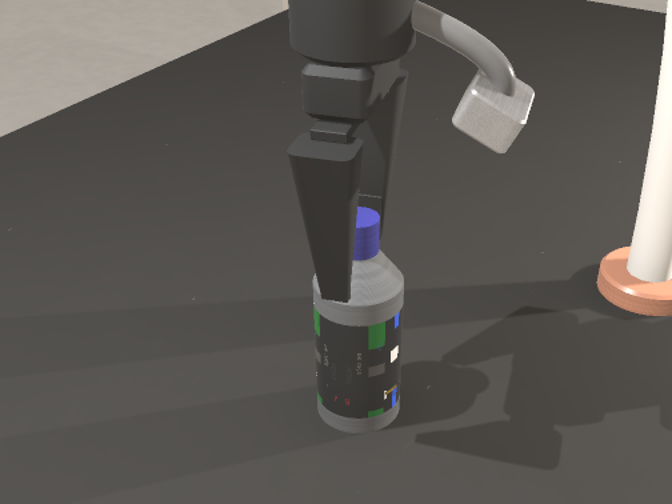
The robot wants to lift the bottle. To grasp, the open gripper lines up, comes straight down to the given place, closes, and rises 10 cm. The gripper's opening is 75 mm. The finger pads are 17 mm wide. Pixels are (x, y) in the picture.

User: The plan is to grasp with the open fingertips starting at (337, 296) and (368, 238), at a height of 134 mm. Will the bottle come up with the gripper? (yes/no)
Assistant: yes
